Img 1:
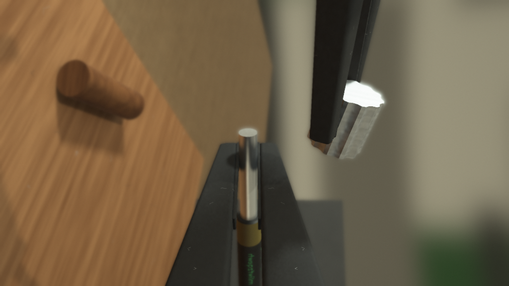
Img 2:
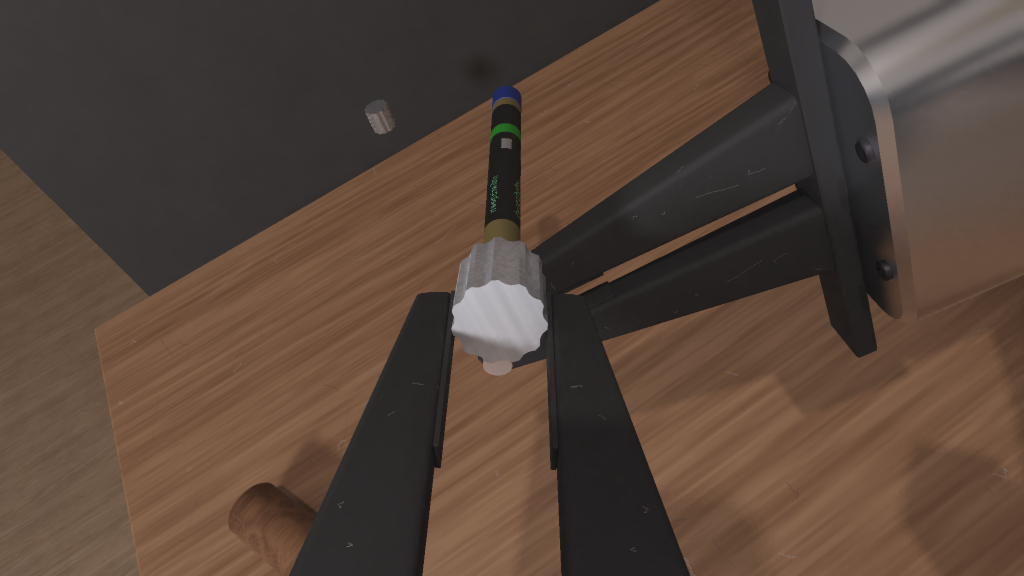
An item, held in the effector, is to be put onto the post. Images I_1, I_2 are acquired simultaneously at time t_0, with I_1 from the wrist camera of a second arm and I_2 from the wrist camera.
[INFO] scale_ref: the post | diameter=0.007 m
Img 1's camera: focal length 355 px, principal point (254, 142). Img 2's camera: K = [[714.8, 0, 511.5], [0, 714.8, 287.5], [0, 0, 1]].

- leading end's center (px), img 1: (333, 142)
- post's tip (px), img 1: (247, 132)
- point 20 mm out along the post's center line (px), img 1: (247, 79)
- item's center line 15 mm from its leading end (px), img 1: (350, 101)
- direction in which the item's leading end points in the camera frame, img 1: [-0.21, 0.80, 0.55]
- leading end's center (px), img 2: (501, 276)
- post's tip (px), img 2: (497, 365)
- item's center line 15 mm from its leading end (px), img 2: (499, 313)
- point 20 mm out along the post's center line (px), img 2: (495, 434)
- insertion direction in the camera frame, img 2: [0.01, -0.67, 0.74]
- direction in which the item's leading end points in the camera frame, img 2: [0.01, -0.47, 0.88]
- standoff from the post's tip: 3.8 mm
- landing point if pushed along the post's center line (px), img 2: (502, 264)
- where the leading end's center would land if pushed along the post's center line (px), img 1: (332, 152)

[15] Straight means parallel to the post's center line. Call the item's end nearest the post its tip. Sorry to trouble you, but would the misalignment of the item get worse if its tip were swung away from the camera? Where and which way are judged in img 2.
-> Yes

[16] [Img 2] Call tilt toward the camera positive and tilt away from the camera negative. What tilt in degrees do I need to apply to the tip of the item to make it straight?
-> +14°

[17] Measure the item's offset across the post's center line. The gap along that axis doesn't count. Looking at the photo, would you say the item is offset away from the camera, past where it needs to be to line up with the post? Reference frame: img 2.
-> No

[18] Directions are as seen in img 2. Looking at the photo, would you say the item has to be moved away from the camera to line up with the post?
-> Yes

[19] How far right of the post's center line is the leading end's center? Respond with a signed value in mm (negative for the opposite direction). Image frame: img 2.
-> 0.3

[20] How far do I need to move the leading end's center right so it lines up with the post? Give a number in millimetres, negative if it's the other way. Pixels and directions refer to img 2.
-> -0.3
